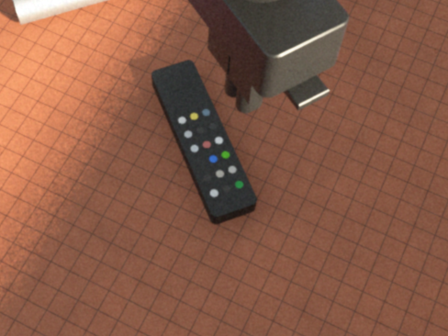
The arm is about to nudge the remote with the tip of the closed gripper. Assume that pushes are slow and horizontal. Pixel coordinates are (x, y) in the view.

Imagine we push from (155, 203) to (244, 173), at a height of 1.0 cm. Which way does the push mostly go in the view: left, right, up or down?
right

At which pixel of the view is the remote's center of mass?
(201, 138)

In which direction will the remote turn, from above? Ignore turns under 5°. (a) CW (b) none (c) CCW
c
